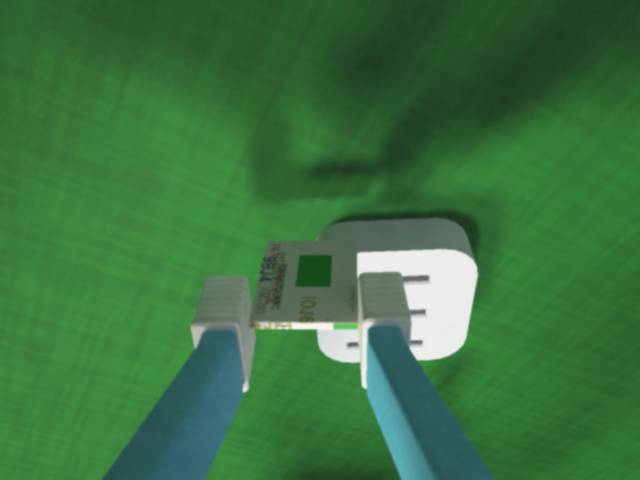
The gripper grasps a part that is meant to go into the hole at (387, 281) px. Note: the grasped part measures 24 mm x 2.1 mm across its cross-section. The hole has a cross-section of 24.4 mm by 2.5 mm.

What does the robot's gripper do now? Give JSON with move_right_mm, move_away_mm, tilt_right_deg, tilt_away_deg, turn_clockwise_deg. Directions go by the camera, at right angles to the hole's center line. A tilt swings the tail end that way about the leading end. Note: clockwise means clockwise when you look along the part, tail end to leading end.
{"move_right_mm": 20.3, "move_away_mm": 18.4, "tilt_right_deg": 2, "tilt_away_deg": 6, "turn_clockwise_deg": -1}
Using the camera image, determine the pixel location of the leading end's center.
[312, 243]
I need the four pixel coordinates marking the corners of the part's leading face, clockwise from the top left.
[267, 240], [357, 240], [357, 247], [267, 247]
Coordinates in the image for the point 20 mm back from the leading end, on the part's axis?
[307, 291]
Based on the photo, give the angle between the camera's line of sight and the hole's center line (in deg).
45
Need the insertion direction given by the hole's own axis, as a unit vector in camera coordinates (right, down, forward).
[-0.01, -0.65, 0.76]
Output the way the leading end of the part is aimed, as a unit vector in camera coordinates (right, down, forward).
[0.04, -0.56, 0.82]
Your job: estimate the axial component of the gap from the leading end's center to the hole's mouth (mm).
3
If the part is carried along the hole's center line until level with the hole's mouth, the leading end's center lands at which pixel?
[312, 237]
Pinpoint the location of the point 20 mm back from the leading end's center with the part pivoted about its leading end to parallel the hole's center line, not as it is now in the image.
[311, 298]
